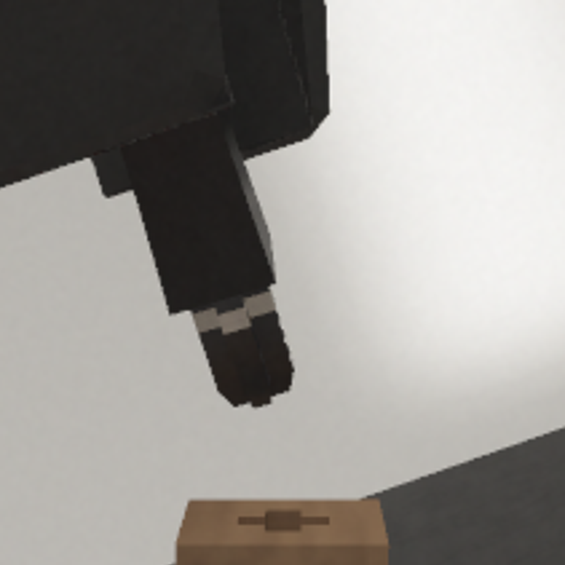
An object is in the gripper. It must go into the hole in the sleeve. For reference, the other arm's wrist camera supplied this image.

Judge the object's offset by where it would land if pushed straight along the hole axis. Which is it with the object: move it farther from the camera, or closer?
Move it closer to the camera, 8 mm.
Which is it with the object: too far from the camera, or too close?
Too far from the camera, 8 mm.
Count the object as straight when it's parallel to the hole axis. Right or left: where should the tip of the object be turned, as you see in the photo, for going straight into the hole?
left
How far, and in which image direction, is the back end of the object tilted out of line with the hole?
17° to the left
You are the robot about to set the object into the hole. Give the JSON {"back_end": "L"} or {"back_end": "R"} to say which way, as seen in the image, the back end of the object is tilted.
{"back_end": "L"}
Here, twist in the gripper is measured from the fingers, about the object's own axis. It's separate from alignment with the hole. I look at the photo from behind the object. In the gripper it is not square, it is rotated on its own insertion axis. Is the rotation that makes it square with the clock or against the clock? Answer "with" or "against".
with
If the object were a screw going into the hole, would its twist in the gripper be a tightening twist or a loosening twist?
It would be a loosening twist of 13 degrees.
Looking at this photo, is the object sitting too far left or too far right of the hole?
It's sitting too far left.
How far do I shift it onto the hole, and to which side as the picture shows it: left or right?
1 mm to the right
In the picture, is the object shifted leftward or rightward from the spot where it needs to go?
It's shifted leftward.
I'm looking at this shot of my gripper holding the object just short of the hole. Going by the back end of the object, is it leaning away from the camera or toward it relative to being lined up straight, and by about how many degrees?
Toward the camera, 12°
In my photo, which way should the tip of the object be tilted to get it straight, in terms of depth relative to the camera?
Toward the camera
